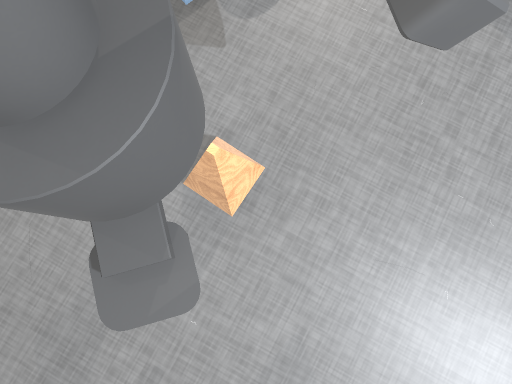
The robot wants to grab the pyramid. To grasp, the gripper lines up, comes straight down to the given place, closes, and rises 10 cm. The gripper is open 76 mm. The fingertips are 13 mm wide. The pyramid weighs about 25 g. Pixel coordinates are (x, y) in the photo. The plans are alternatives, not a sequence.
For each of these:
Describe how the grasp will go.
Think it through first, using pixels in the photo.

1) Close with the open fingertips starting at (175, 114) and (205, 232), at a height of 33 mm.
Way in: clear.
The fingers overlap it by 11 mm from their tips.
They meet a corner or a slope.
That's too steep for friction to hold.
Answer: It slips out as the fingers close.

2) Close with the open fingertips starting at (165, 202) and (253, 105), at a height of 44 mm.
Way in: clear.
The fingers overlap it by 21 mm from their tips.
Width at the pads: 16 mm
Once gripped, the pads press on it about 15° from head-on.
Weight: about 25 g
Center of mass: (221, 169), 4 mm horizontally from the middle of where it's gripped
The pads can hold that.
Answer: It's held firmly, and lifts cleanly.

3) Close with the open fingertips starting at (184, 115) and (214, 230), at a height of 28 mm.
Way in: clear.
The fingers overlap it by 27 mm from their tips.
They meet a corner or a slope.
That's too steep for friction to hold.
Answer: It slips out as the fingers close.

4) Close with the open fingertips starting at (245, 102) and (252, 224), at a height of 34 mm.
Way in: clear.
The fingers overlap it by 9 mm from their tips.
They meet a corner or a slope.
That's too steep for friction to hold.
Answer: It slips out as the fingers close.

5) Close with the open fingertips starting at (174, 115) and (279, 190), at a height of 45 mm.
Way in: clear.
The fingers overlap it by 20 mm from their tips.
Width at the pads: 16 mm
Once gripped, the pads press on it about 15° from head-on.
Weight: about 25 g
Center of mass: (221, 169), 4 mm horizontally from the middle of where it's gripped
The pads can hold that.
Answer: It's held firmly, and lifts cleanly.

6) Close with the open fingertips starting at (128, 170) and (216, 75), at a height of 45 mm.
Way in: clear.
Between the pads: nothing. They close 19 mm to the side of it.
Answer: The fingers miss it, and close on air.
